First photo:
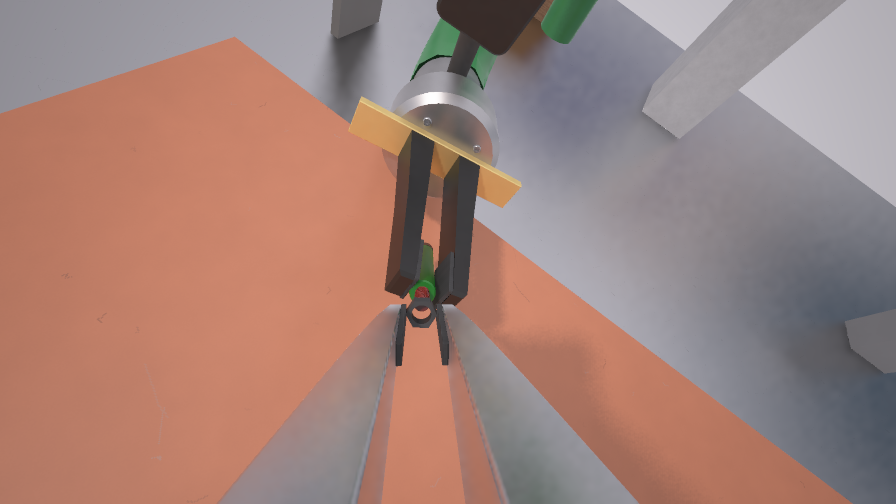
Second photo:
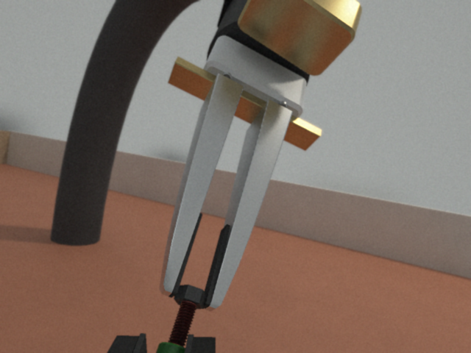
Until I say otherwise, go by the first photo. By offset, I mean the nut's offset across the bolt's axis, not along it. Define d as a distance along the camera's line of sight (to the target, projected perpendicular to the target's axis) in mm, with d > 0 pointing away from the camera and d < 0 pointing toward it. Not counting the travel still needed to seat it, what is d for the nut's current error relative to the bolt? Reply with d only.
2.1
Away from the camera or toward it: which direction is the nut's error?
Away from the camera.
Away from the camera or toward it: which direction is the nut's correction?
Toward the camera.
